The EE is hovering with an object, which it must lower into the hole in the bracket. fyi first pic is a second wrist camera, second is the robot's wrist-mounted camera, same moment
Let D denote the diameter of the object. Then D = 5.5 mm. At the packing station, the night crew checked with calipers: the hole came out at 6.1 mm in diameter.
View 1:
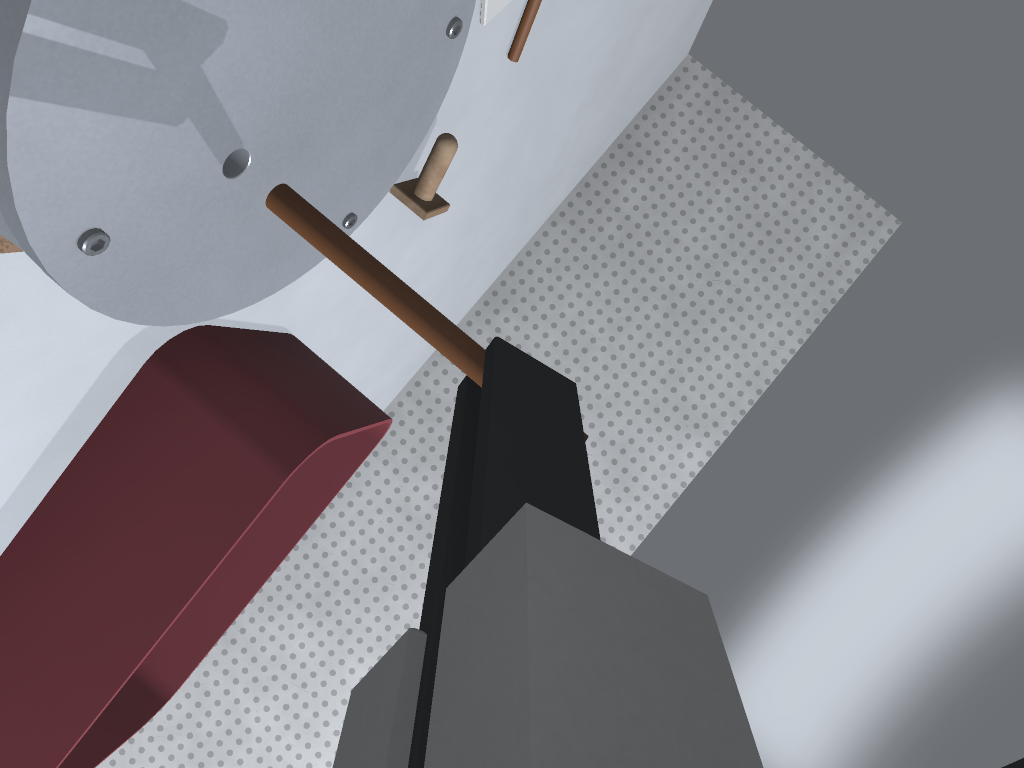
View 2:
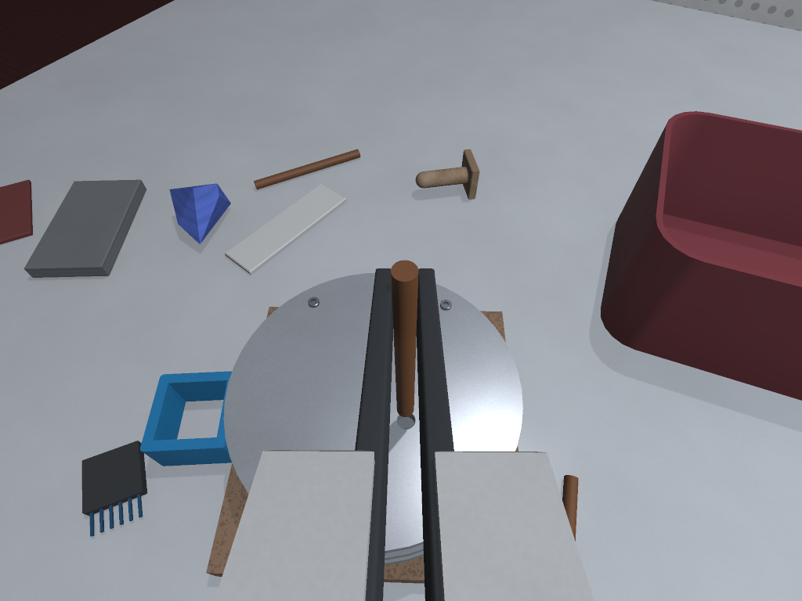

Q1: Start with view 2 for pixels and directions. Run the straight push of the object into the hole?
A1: Yes. It's lined up and straight, so push it straight in.
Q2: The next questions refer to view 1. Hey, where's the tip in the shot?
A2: (277, 196)
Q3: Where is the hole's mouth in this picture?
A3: (237, 163)
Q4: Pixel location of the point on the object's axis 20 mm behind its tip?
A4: (361, 266)
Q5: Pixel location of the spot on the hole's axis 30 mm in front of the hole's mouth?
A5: (362, 268)
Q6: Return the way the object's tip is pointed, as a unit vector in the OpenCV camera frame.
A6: [-0.77, -0.64, 0.05]
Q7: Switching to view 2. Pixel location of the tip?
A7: (405, 409)
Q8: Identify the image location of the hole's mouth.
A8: (406, 420)
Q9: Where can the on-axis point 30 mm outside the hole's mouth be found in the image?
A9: (406, 380)
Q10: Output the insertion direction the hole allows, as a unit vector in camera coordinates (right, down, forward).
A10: [0.01, 0.58, 0.82]
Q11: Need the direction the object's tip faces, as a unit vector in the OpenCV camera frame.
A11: [0.01, 0.58, 0.82]
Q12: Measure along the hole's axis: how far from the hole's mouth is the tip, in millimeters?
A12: 9.7 mm
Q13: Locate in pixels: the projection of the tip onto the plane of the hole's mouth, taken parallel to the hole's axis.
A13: (405, 420)
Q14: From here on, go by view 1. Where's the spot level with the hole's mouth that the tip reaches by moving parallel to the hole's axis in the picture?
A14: (237, 162)
